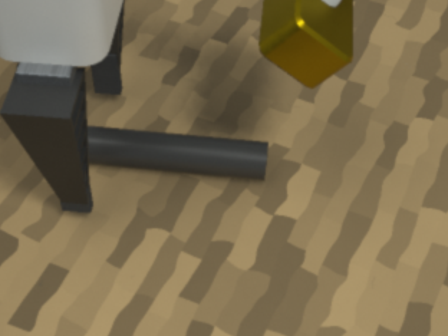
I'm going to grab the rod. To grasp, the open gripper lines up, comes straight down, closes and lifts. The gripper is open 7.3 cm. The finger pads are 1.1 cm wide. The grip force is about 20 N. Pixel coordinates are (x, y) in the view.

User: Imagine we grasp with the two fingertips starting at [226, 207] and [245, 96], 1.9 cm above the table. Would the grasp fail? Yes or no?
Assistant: Yes
